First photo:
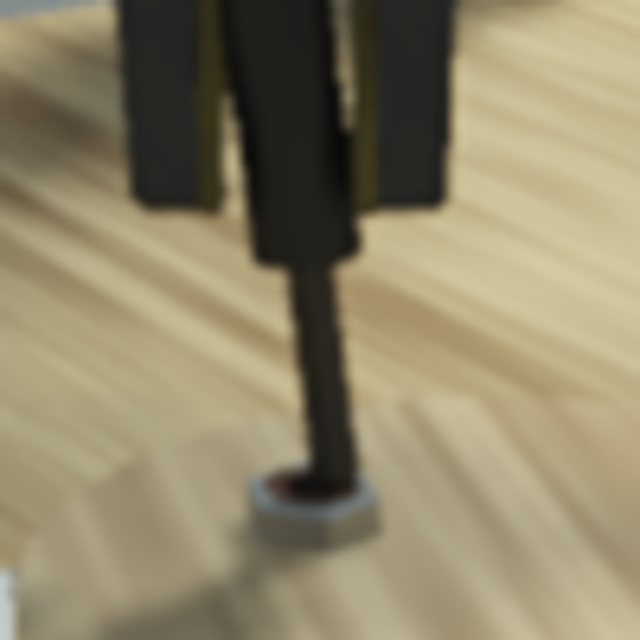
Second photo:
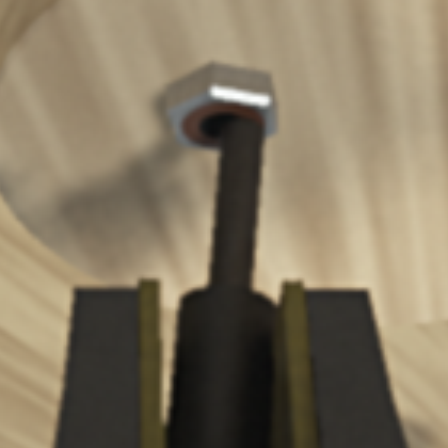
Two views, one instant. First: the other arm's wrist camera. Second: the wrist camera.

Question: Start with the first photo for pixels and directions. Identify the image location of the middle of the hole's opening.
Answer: (312, 485)

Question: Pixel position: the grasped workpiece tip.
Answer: (336, 480)

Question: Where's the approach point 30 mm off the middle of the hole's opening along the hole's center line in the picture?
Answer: (302, 99)

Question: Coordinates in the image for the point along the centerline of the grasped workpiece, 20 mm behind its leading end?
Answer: (304, 227)

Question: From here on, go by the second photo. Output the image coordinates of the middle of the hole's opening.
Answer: (223, 125)

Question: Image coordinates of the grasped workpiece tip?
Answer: (243, 125)

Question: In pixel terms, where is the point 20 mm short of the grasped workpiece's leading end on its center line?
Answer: (226, 329)

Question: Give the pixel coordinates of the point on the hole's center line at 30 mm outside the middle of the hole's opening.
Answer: (230, 436)

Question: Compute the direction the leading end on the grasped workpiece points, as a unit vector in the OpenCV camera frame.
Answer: [0.09, -0.92, 0.39]

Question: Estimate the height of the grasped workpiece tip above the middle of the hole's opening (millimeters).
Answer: 0.3 mm

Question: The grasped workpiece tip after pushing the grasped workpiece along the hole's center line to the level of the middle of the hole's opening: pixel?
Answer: (243, 122)

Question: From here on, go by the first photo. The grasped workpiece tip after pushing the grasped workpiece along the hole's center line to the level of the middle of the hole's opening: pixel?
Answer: (336, 483)

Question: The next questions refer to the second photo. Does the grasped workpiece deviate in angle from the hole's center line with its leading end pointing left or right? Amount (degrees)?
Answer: Right, 6 degrees

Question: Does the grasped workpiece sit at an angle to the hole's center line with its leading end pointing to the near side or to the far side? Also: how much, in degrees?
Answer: Near side, 1 degree

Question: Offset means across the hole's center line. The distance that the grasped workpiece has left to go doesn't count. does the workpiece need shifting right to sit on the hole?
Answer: no

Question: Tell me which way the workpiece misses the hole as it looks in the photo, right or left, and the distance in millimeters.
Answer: Right, 1.8 millimeters

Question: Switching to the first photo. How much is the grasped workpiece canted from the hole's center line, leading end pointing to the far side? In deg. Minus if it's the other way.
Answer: 2

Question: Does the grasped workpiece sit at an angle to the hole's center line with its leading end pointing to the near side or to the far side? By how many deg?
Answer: Far side, 2 degrees
